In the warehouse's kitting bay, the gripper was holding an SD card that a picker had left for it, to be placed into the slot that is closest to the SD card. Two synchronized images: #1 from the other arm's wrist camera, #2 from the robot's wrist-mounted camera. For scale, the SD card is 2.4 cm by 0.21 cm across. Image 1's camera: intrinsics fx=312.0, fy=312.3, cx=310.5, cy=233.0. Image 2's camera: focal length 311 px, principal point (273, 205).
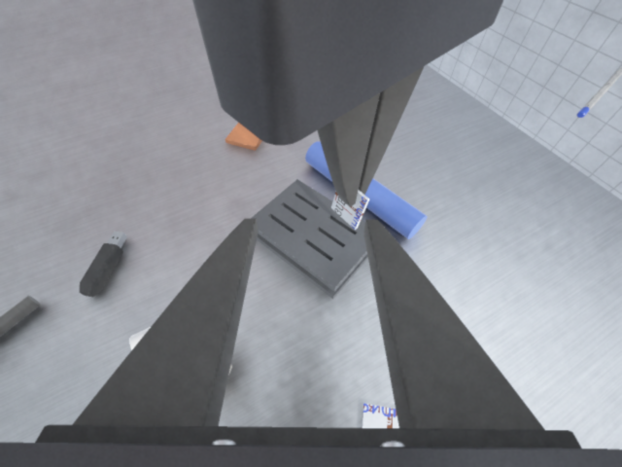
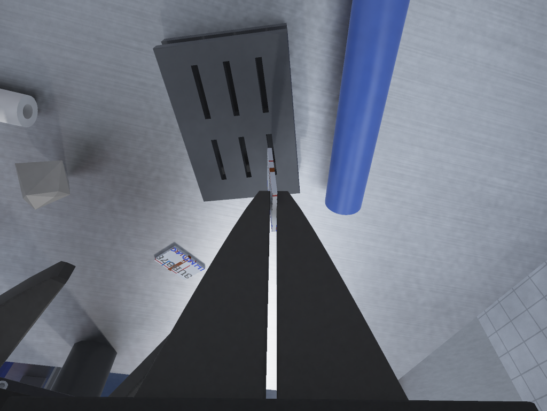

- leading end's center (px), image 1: (343, 218)
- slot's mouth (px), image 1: (342, 224)
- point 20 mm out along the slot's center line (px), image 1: (345, 207)
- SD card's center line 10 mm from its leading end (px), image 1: (346, 209)
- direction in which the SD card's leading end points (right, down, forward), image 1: [-0.12, 0.55, 0.83]
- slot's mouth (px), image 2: (271, 155)
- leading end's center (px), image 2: (269, 167)
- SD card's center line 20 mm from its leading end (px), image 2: (272, 194)
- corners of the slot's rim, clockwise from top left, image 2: (265, 134), (271, 133), (277, 174), (271, 175)
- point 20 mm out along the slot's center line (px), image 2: (271, 177)
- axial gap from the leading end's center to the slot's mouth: 10.3 mm
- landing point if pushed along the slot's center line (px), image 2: (269, 157)
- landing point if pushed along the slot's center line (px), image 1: (342, 226)

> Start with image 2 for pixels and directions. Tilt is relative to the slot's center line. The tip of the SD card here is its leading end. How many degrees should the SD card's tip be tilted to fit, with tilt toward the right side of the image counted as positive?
5°

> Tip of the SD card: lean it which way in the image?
Right

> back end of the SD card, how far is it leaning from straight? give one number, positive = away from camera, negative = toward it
+5°

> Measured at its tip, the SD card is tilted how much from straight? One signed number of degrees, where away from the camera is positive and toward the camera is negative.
-5°

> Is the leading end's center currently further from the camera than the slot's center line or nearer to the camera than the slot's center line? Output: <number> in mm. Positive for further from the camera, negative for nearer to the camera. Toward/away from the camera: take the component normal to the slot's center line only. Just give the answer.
1.1

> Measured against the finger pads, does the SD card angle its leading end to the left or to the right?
left

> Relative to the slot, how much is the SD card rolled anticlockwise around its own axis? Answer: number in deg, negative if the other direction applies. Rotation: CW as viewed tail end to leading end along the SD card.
-7

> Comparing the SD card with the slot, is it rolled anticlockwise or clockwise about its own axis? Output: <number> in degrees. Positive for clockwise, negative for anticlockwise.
7

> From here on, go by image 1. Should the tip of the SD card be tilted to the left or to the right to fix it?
The tip should be tilted to the right.
